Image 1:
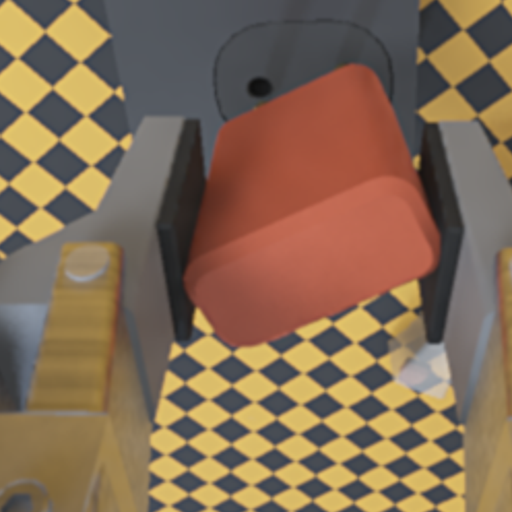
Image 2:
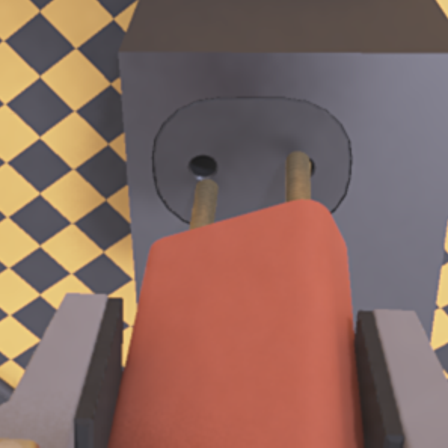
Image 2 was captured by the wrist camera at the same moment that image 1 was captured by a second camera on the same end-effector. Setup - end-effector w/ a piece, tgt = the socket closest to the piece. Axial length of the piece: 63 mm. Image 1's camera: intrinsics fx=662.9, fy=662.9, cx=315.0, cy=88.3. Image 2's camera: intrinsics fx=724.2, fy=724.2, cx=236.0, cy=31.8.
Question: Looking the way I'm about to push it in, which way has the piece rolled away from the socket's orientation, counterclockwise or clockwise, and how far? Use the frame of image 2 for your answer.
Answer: Counterclockwise, 24°.
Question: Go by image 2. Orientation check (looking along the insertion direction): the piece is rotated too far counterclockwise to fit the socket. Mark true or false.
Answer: True
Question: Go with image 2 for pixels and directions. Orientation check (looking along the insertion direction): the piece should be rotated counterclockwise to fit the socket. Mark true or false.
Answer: False
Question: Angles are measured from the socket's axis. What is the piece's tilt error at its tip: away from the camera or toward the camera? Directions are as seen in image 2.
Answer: The tip is off by 7° toward the camera.
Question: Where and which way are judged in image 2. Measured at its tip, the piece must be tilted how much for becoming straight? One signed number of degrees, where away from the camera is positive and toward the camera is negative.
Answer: +7°
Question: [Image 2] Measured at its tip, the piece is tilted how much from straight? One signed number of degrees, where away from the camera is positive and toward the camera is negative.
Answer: -7°
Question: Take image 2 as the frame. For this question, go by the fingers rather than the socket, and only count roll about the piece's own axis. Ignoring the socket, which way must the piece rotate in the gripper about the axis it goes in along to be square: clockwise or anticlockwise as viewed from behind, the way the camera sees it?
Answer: clockwise
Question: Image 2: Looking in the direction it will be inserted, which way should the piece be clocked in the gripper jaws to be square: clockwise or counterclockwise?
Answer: Clockwise
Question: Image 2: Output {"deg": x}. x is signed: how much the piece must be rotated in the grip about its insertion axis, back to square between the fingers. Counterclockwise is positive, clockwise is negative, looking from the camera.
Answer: {"deg": -27}
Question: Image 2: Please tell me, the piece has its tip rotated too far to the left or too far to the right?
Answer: Too far to the right.
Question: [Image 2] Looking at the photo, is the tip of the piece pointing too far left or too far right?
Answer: It's pointing too far right.
